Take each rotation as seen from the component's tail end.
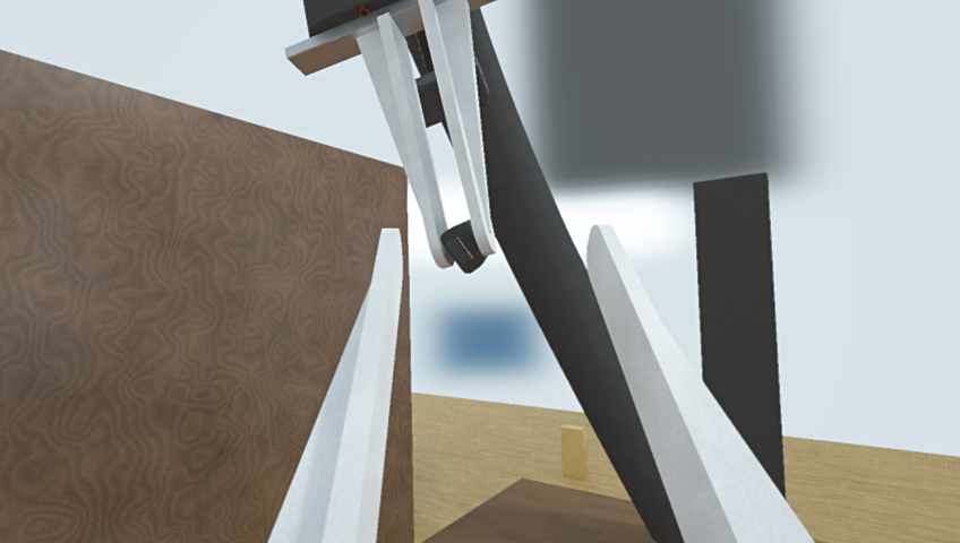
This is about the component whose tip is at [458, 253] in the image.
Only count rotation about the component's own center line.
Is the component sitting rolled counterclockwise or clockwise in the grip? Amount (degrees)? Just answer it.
clockwise, 20°
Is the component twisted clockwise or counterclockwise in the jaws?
clockwise
